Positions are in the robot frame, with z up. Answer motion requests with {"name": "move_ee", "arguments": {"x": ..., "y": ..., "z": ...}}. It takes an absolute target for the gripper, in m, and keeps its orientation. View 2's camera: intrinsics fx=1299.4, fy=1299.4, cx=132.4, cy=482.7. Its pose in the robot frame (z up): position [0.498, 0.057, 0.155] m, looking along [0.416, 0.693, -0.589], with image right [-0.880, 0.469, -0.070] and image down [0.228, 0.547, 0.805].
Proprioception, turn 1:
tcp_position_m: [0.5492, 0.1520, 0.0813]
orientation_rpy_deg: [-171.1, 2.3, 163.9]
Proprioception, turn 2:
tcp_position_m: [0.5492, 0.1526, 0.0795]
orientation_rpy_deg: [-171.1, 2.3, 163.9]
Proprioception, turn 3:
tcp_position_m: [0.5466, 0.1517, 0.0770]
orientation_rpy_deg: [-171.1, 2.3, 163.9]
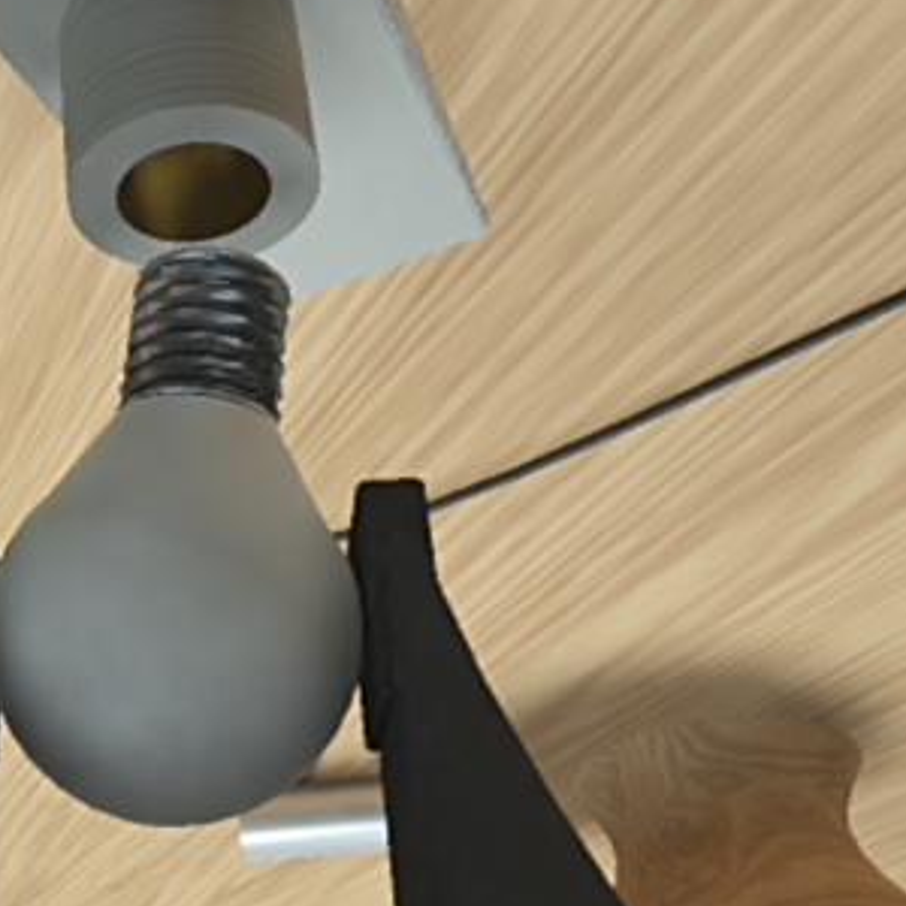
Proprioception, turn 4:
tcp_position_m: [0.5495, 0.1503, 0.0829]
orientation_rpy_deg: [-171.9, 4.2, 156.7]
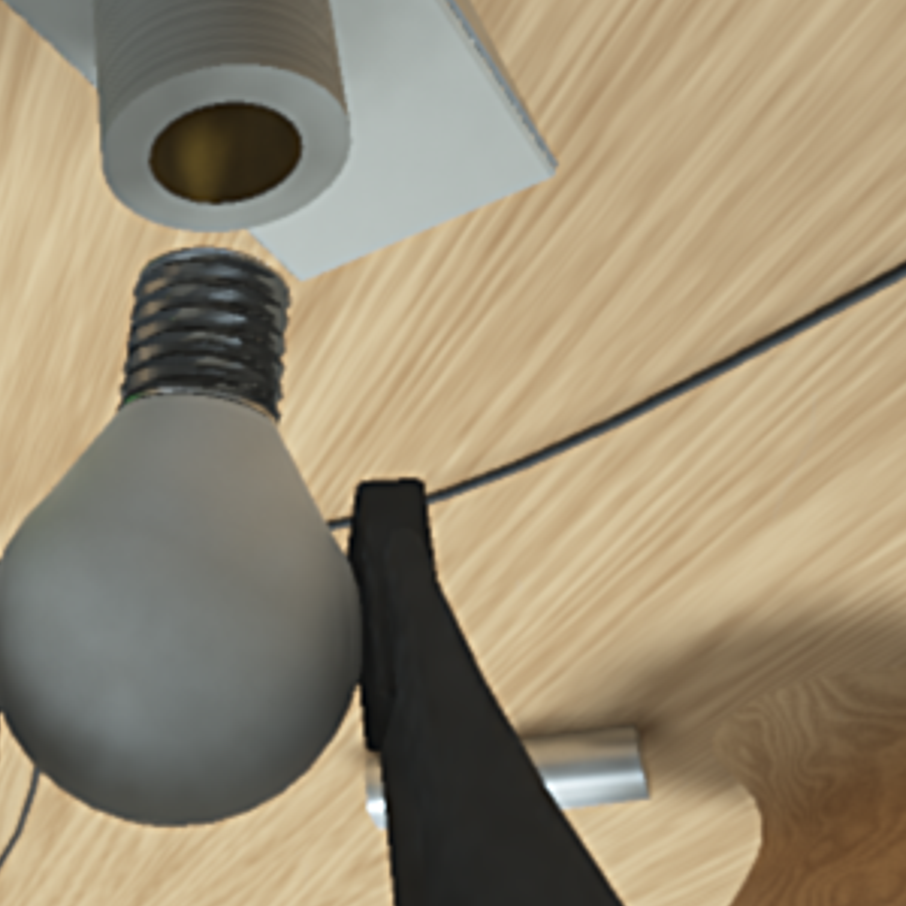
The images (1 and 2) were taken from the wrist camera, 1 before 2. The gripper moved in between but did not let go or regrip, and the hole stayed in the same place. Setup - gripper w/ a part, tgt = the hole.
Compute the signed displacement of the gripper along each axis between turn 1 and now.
[0.0003, -0.0017, 0.0016]

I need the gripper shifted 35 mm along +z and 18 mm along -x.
{"name": "move_ee", "arguments": {"x": 0.5315, "y": 0.1503, "z": 0.1179}}
